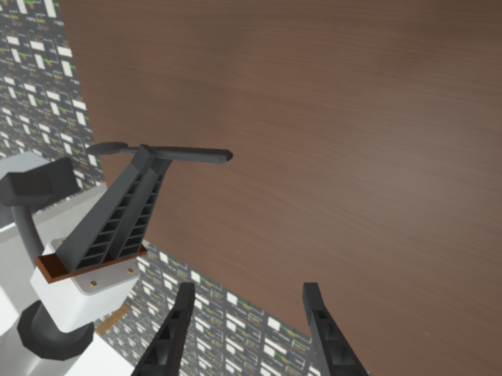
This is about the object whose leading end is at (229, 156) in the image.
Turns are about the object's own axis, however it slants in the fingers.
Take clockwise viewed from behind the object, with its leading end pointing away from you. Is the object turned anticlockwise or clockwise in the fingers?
Clockwise

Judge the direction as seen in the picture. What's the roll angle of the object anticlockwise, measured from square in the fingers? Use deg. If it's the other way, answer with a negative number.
+26
